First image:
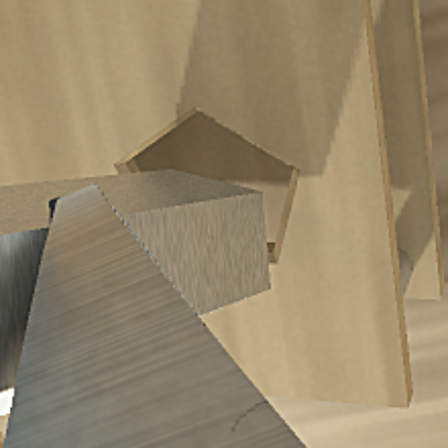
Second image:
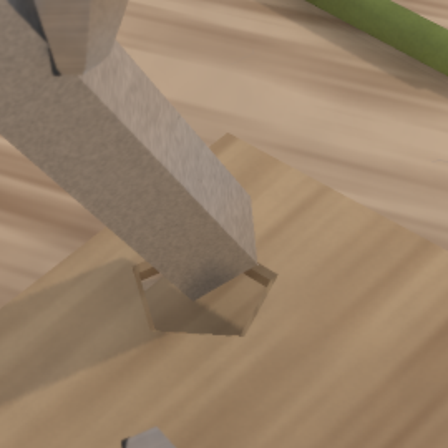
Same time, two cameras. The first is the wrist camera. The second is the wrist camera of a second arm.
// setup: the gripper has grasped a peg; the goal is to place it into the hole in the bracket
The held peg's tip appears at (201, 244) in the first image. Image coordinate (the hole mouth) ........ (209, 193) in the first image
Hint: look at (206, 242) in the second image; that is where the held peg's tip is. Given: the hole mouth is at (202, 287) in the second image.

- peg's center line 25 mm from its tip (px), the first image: (132, 261)
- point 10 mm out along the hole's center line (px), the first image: (184, 243)
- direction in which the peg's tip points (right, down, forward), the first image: [0.38, -0.03, 0.92]
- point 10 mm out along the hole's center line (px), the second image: (203, 239)
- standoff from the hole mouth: 7.4 mm
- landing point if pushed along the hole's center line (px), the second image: (205, 277)
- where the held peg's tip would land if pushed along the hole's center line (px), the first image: (219, 207)
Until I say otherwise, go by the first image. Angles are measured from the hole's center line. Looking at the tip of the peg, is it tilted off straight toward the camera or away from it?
Away
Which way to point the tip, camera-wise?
Toward the camera.
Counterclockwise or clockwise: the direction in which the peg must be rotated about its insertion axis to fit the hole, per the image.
clockwise
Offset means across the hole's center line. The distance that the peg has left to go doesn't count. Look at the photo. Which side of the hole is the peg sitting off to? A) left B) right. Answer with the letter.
B
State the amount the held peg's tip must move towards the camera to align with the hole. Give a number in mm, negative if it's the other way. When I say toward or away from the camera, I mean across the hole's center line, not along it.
1.1
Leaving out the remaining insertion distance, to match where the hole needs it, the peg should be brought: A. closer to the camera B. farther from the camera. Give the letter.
A
